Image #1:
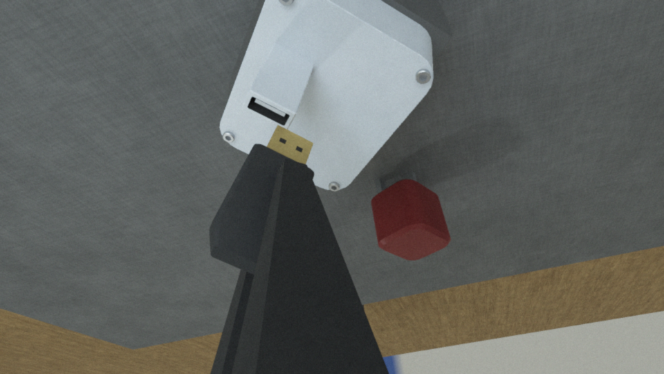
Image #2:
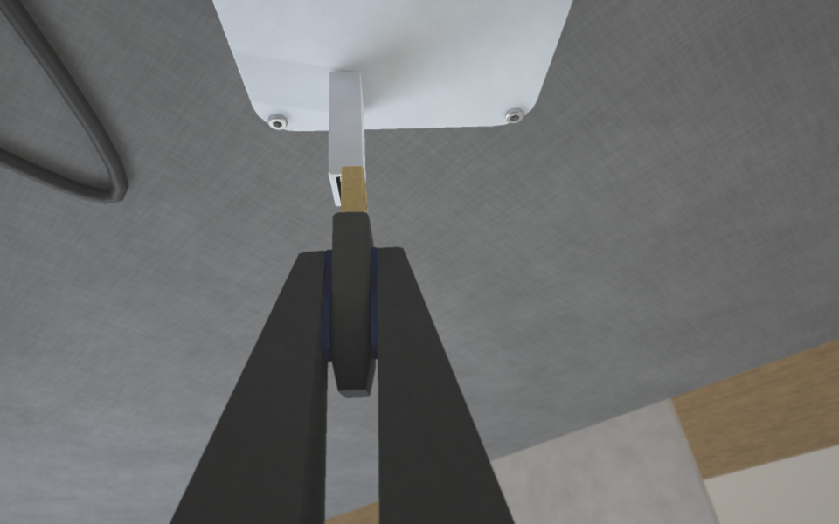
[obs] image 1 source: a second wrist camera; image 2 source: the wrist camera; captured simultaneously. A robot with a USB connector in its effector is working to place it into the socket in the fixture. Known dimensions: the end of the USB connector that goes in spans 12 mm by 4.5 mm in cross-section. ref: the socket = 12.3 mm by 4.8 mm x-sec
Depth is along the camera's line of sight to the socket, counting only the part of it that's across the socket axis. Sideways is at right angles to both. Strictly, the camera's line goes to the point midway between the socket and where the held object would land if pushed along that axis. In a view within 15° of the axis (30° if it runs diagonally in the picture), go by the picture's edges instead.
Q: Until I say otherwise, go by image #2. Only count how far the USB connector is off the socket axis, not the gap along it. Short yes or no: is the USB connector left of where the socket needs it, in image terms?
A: No

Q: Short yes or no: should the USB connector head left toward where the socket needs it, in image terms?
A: Yes

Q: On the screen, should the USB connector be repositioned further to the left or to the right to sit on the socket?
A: It should be repositioned further to the left.

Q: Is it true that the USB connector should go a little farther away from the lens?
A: Yes

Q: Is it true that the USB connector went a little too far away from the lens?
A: No

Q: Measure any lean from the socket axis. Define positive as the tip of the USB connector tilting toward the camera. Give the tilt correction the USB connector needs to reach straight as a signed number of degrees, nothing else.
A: -3

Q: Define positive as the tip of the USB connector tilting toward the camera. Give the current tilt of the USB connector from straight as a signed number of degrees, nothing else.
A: 3
